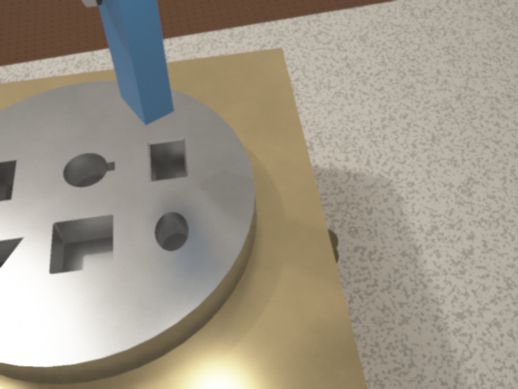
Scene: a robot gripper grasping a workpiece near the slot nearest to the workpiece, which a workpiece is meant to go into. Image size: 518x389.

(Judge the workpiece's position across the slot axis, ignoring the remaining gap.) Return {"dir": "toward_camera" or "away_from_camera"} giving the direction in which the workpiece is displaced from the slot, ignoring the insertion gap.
{"dir": "toward_camera"}
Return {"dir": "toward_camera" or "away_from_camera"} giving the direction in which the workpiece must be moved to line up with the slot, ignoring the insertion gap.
{"dir": "away_from_camera"}
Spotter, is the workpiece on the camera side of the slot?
Yes
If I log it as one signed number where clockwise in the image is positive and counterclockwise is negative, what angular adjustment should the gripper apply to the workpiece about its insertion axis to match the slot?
29°
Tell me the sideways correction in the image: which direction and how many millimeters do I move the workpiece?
Right, 3.1 mm
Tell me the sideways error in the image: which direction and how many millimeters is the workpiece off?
Left, 3.1 mm
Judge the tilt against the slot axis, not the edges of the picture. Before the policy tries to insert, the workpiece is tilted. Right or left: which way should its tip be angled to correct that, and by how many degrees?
Right, 2 degrees
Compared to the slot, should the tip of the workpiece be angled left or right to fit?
Right.
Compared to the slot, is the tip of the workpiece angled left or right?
Left.
